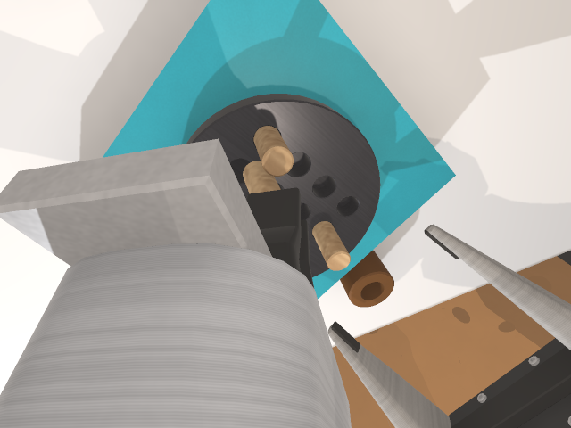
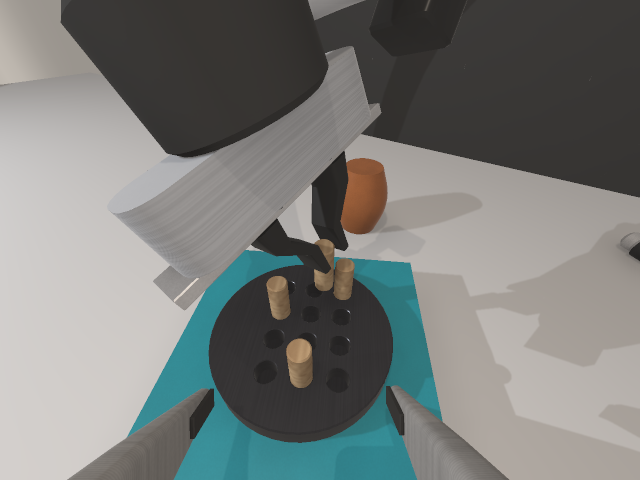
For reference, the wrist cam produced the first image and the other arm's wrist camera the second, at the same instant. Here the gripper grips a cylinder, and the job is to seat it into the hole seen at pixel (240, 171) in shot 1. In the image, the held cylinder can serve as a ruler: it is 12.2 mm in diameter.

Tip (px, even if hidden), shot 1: x=256, y=172
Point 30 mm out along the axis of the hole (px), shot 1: x=246, y=201
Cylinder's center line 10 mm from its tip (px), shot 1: x=261, y=183
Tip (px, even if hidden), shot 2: x=324, y=283
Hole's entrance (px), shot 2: x=314, y=289
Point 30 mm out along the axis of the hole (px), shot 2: x=314, y=259
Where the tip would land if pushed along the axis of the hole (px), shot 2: x=323, y=293
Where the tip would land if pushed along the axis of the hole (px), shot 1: x=253, y=163
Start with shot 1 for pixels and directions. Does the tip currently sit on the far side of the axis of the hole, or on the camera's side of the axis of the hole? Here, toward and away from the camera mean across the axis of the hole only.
Camera's side
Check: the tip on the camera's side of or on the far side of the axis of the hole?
Camera's side
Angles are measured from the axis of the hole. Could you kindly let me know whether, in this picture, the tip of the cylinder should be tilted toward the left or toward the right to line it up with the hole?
The tip should be tilted toward the right.
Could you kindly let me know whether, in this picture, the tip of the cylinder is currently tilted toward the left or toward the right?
The tip is tilted toward the left.
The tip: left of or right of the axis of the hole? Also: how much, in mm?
Right, 6.8 mm
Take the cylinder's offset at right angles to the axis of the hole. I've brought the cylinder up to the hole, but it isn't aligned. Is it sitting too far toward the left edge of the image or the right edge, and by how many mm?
The right edge, 6.8 mm
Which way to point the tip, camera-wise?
Away from the camera.
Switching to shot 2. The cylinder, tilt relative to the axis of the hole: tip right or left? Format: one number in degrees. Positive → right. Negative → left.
1
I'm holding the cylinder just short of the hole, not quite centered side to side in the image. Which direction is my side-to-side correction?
Leftward.
